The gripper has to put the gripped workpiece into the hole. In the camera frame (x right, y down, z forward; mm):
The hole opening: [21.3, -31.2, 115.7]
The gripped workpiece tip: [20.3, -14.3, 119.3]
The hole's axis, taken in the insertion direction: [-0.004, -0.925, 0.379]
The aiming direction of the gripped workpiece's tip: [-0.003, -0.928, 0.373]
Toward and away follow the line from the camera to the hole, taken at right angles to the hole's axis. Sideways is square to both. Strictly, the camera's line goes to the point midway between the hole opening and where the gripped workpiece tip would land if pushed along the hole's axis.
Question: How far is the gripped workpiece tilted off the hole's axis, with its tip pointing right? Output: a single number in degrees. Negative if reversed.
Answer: 0

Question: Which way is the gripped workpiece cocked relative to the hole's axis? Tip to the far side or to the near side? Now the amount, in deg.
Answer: 0 degrees

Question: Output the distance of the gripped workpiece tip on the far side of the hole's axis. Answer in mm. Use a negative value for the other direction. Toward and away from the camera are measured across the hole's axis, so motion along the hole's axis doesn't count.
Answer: 9.3

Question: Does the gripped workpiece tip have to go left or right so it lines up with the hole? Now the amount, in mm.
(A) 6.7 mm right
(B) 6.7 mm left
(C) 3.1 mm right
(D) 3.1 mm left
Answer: C
